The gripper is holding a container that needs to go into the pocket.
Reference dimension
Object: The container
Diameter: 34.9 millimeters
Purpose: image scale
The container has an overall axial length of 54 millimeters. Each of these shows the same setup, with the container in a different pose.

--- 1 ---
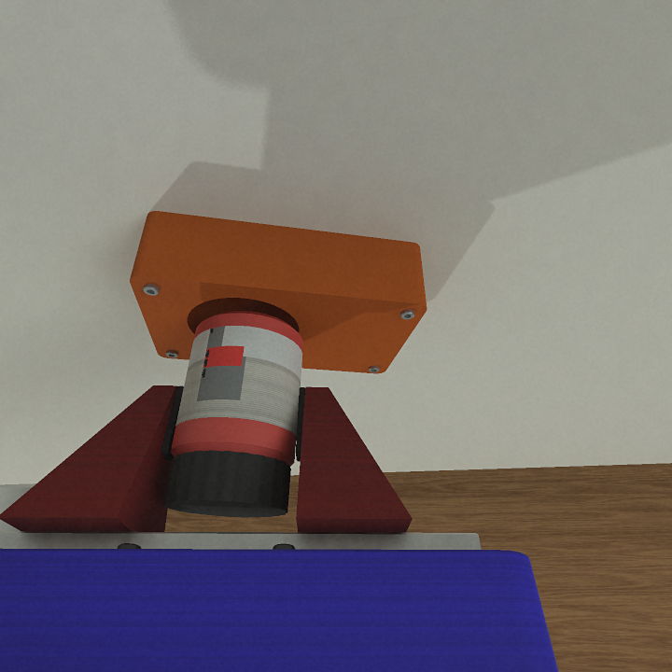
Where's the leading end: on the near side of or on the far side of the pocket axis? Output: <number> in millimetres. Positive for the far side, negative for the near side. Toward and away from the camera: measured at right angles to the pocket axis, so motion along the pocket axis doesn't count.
1

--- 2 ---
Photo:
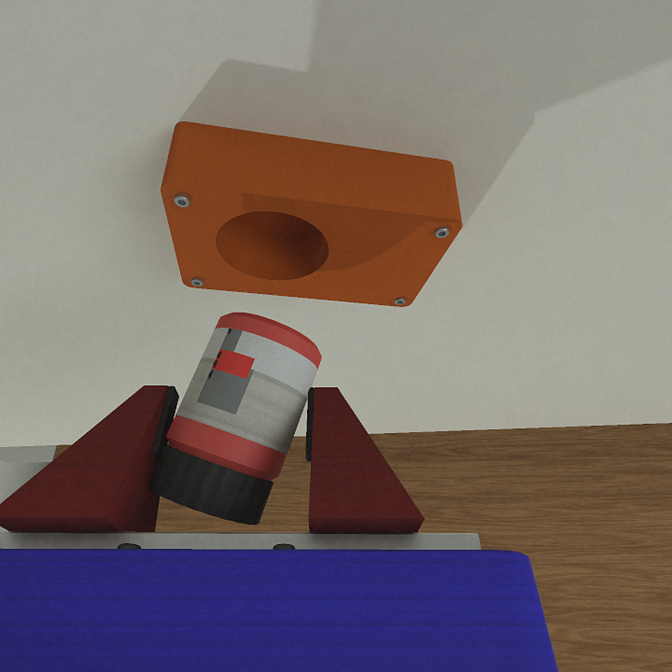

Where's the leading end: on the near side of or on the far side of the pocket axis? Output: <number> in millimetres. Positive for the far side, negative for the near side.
12

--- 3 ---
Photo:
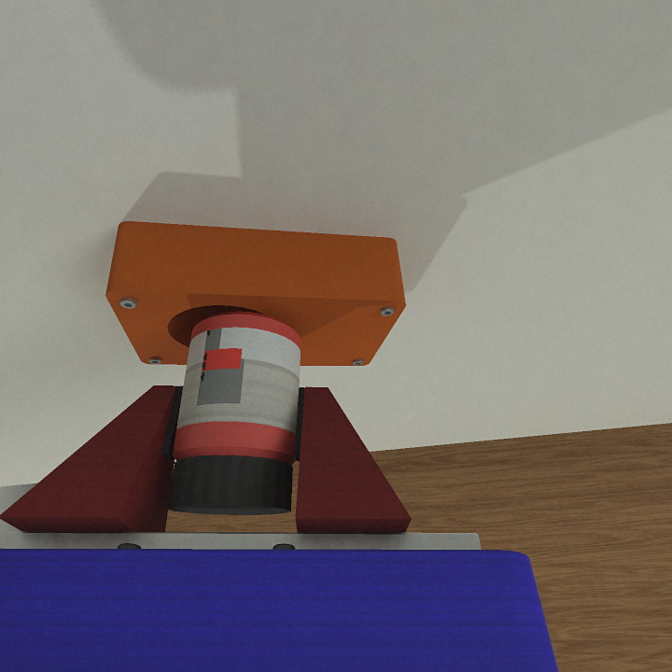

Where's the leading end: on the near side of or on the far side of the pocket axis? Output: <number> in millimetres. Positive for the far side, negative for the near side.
-2

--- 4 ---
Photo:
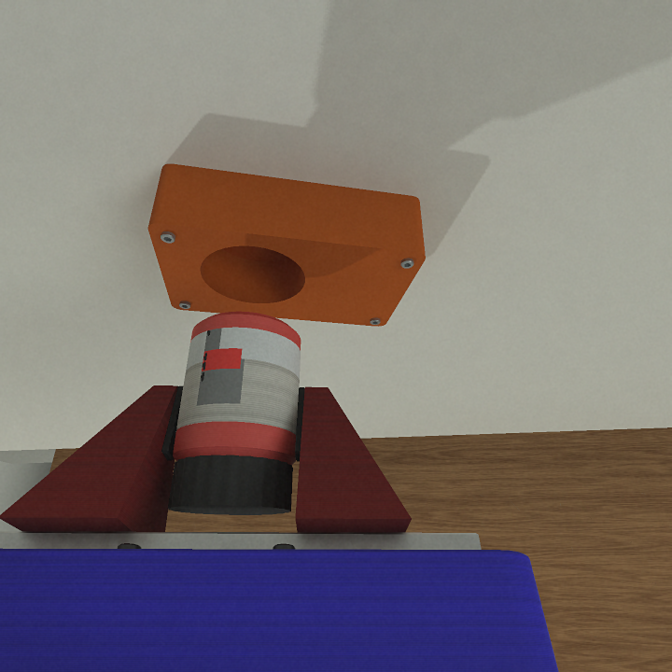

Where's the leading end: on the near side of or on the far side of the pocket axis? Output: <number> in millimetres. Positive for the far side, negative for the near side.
0

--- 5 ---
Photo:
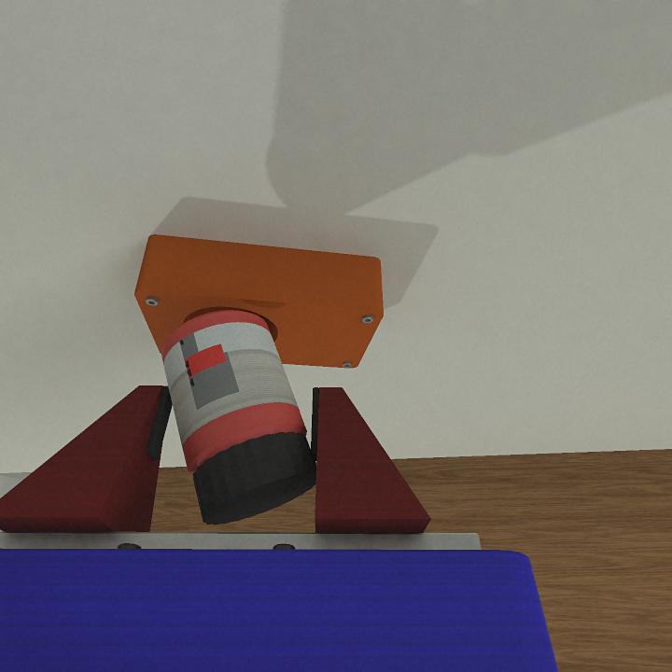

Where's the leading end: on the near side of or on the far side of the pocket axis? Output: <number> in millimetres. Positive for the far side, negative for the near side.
-21
